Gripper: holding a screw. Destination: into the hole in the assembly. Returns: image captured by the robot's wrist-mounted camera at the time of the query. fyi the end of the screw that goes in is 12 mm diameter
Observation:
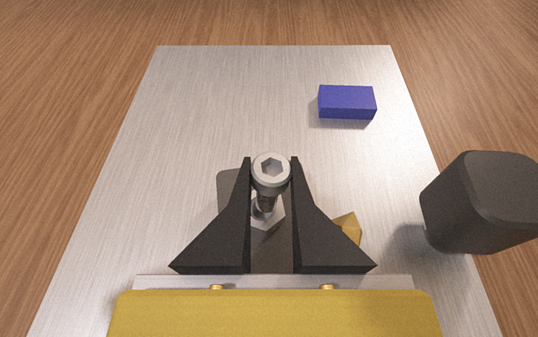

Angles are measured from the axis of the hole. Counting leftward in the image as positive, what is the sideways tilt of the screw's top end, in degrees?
-5°
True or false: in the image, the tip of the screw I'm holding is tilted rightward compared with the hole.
False
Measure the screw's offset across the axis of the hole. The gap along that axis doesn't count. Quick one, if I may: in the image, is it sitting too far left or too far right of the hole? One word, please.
right
